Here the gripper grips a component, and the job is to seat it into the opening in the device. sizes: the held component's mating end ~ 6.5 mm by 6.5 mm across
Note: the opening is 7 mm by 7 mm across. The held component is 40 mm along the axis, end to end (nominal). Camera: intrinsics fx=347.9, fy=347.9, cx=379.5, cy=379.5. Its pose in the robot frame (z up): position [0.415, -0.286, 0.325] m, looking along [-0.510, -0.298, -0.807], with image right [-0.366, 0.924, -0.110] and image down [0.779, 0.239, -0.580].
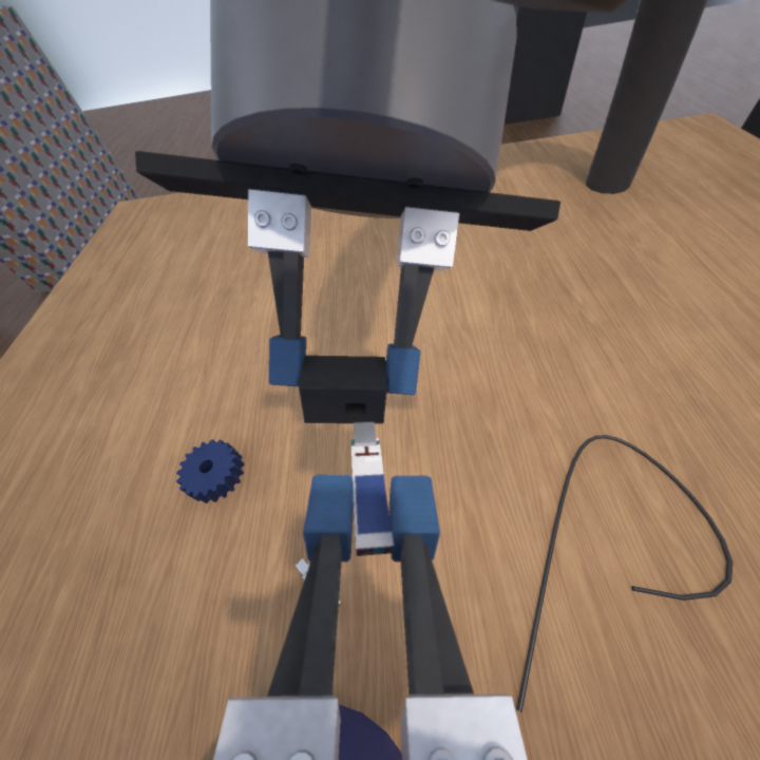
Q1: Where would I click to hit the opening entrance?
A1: (355, 409)
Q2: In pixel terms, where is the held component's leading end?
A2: (363, 429)
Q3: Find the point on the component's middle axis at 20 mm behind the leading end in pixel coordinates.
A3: (368, 479)
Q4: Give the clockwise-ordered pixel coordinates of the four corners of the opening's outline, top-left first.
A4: (345, 403), (366, 403), (365, 416), (346, 416)
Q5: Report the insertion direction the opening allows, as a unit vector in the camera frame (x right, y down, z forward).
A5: [-0.03, -0.71, 0.71]
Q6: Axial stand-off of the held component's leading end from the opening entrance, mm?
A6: 10.0 mm
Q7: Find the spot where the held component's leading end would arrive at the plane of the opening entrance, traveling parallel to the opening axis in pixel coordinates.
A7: (363, 406)
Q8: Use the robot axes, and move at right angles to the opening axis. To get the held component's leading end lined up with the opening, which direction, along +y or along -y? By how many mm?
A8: 2.7 mm -y
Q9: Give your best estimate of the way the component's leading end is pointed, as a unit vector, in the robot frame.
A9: [-0.83, -0.47, -0.30]
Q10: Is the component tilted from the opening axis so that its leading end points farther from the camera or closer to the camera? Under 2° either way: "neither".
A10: Farther
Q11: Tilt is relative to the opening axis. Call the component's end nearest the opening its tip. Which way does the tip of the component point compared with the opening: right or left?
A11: Left
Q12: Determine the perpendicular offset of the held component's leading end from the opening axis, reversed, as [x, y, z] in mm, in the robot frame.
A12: [1.5, -2.7, -1.6]
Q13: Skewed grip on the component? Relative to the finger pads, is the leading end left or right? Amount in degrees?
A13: 5° left
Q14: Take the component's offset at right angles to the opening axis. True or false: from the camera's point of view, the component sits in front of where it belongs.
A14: True
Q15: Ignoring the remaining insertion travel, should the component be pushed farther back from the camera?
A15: Yes.
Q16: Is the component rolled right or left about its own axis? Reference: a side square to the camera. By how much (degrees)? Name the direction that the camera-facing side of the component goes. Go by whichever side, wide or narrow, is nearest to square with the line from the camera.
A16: 4° right
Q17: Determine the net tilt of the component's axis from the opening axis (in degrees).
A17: 10
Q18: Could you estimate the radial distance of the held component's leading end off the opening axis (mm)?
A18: 3.4
